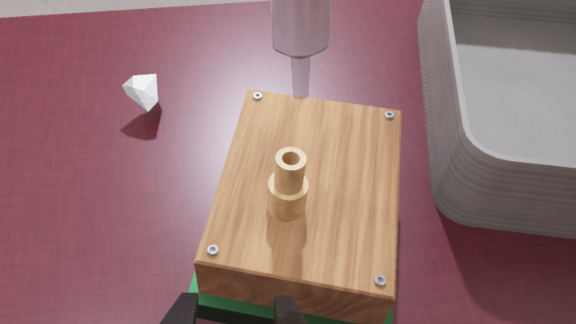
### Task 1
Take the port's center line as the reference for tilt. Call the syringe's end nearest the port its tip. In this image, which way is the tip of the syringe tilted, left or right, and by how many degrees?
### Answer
Right, 6 degrees
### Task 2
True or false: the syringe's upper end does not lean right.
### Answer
true
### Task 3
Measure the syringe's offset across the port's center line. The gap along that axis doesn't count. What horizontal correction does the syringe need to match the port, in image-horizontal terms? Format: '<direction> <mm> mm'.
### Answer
left 1.0 mm
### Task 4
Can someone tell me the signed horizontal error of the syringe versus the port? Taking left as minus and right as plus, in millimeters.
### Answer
+1.0 mm
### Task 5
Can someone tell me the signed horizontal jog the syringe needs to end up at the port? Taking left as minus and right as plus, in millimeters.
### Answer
-1.0 mm
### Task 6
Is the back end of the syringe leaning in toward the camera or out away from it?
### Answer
away
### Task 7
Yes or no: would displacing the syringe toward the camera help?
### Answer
Yes
